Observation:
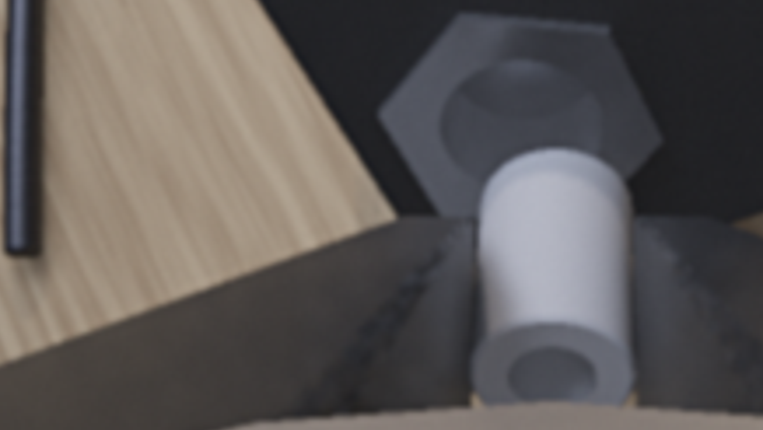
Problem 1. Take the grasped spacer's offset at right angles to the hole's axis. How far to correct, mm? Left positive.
3.6 mm
